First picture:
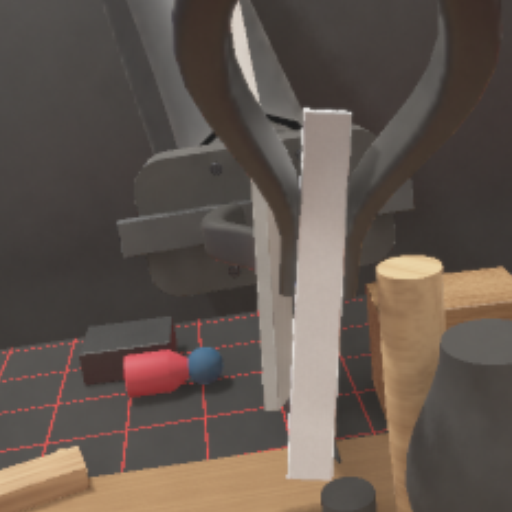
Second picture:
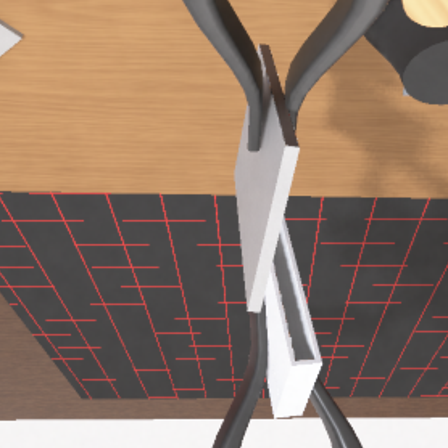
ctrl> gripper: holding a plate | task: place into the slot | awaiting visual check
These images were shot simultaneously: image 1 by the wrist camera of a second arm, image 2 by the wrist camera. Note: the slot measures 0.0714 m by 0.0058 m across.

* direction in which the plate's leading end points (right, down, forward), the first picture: [-0.06, -0.09, -0.99]
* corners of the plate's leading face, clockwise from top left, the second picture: (234, 173), (243, 174), (260, 312), (247, 312)
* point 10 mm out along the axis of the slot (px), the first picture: (314, 259)
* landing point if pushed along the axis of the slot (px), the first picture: (261, 279)
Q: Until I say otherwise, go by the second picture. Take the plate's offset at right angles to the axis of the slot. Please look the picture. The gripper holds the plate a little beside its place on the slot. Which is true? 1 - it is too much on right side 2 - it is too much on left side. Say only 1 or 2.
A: 2
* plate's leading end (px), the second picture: (245, 232)
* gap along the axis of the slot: 9.4 mm
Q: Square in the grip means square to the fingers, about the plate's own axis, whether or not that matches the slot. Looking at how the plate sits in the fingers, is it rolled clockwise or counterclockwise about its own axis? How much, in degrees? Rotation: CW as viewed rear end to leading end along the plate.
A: counterclockwise, 6°
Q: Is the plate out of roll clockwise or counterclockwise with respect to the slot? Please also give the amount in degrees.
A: clockwise, 7°
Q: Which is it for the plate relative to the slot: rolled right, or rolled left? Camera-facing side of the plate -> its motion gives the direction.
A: left
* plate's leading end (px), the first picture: (263, 271)
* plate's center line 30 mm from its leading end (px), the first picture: (276, 274)
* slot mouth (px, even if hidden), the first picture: (315, 267)
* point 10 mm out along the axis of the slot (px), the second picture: (285, 237)
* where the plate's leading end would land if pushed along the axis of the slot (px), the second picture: (241, 249)
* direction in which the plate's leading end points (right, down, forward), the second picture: [-0.17, 0.89, 0.42]
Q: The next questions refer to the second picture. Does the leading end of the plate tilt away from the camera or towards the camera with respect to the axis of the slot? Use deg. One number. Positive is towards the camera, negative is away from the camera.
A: 14
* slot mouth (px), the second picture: (280, 256)
